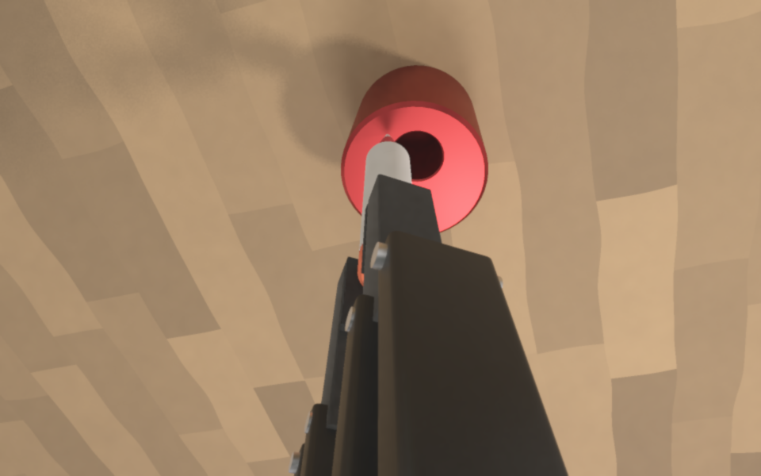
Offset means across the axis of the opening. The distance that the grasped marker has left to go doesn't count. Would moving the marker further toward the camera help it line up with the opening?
No

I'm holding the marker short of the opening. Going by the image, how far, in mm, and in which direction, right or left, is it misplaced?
13.3 mm, left

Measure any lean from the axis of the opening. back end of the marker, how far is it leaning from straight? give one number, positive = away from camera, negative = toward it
+2°

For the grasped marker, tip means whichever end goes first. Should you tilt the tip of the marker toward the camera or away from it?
away

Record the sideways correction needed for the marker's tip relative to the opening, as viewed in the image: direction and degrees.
Right, 4°

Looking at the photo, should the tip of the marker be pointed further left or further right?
It should be pointed further right.
